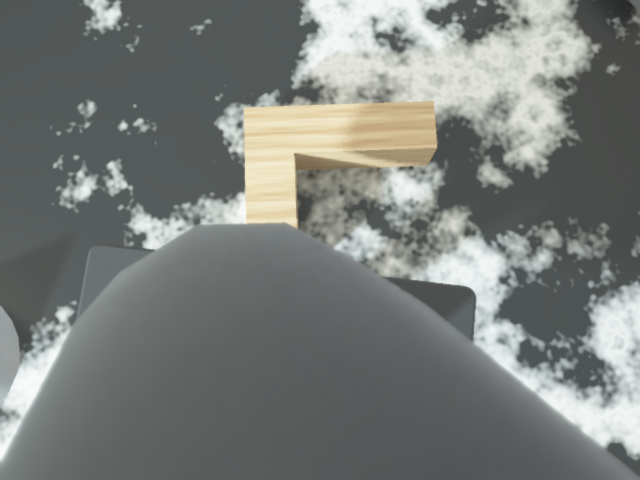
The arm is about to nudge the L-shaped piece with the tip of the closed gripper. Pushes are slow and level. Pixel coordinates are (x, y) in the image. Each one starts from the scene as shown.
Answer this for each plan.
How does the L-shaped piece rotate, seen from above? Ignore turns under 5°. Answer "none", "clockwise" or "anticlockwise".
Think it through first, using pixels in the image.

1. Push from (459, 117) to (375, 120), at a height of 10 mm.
Center of mass: (314, 168)
Looking along the push, its line passes 26 mm right of the center of mass.
Pushing on the right turns it counterclockwise.
Answer: anticlockwise

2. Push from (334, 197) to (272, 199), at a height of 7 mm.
Center of mass: (314, 168)
Looking along the push, its line passes 13 mm left of the center of mass.
Pushing on the left turns it clockwise.
Answer: clockwise

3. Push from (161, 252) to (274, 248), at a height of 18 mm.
Center of mass: (314, 168)
Looking along the push, its line passes 41 mm right of the center of mass.
Pushing on the right turns it counterclockwise.
Answer: anticlockwise

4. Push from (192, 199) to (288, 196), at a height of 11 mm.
Center of mass: (314, 168)
Looking along the push, its line passes 13 mm right of the center of mass.
Pushing on the right turns it counterclockwise.
Answer: anticlockwise

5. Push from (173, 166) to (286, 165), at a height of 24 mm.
Center of mass: (314, 168)
Looking along the push, its line passes 1 mm right of the center of mass.
That leaves almost no lever to turn it.
Answer: none
